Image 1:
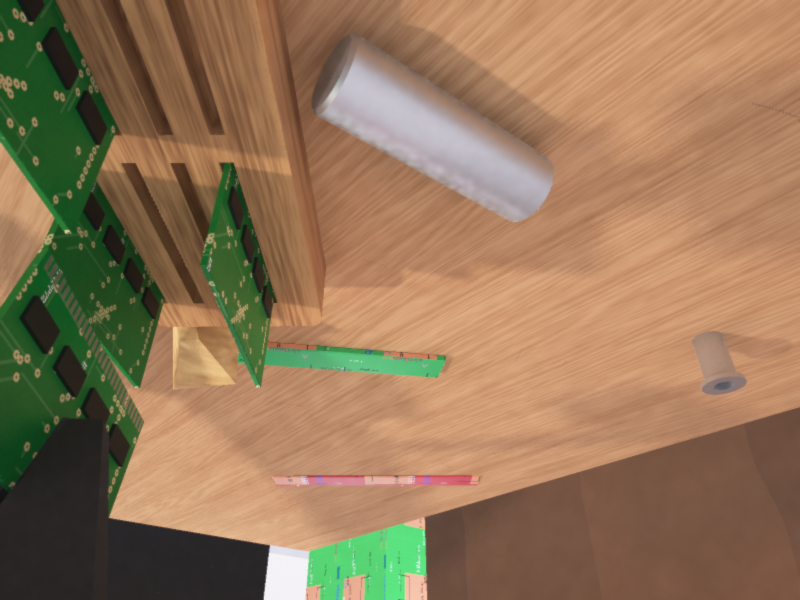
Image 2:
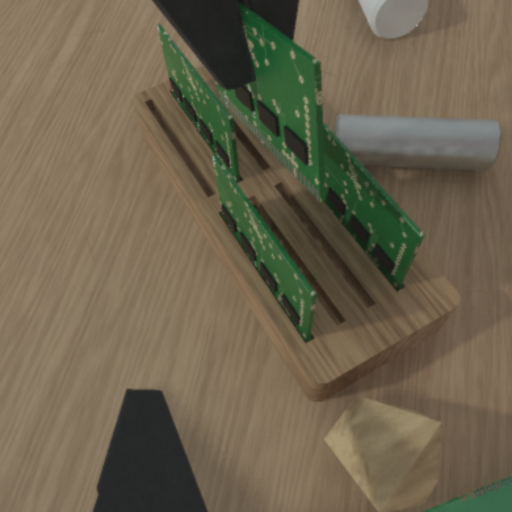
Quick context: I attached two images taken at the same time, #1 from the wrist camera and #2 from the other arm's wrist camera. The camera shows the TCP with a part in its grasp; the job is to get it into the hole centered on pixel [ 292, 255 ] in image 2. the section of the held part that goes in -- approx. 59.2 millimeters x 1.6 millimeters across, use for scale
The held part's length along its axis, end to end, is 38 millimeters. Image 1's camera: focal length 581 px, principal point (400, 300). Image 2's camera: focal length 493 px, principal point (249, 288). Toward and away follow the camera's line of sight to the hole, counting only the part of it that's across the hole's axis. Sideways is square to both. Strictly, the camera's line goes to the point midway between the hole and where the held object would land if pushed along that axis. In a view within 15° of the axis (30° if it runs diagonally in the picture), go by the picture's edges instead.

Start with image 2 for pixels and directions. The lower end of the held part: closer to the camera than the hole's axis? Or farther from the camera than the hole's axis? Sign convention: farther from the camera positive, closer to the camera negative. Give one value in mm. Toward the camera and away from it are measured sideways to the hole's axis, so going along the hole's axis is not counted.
11.7
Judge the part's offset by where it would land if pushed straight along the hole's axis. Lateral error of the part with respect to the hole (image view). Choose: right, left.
Left
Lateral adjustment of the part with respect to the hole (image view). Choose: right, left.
Right
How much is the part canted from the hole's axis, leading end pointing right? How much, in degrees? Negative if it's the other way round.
5.6
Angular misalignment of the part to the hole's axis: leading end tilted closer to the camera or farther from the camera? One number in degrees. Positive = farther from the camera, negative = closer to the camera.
-8.7
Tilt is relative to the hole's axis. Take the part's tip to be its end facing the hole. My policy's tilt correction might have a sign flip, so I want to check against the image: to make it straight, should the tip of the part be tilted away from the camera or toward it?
The tip should be tilted away from the camera.
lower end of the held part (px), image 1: (100, 348)
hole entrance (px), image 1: (168, 243)
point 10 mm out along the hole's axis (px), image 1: (160, 270)
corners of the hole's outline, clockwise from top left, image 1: (120, 163), (135, 163), (204, 303), (193, 303)
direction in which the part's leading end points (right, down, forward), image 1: [0.00, -0.70, 0.71]
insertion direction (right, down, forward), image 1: [-0.01, -0.82, 0.57]
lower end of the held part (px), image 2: (266, 144)
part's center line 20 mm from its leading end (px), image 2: (257, 81)
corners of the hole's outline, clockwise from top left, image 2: (246, 199), (254, 195), (346, 320), (336, 325)
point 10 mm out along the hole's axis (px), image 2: (293, 240)
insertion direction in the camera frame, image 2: [0.06, 0.46, 0.89]
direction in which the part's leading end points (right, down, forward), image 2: [0.15, 0.58, 0.80]
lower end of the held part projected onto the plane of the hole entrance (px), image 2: (269, 228)
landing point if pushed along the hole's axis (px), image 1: (147, 209)
